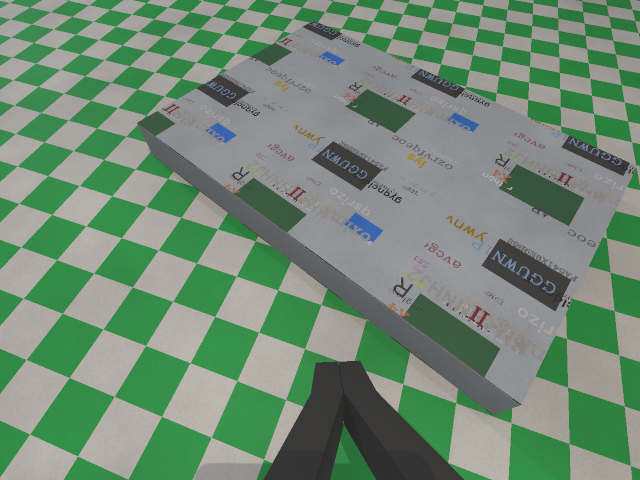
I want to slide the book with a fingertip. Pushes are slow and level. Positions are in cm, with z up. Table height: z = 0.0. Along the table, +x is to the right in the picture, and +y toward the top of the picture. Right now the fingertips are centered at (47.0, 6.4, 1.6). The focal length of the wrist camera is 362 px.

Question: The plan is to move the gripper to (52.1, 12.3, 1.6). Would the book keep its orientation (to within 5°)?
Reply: No

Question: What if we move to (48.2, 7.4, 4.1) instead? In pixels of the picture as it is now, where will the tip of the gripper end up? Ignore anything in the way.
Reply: (383, 322)

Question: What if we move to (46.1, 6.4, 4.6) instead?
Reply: (313, 351)
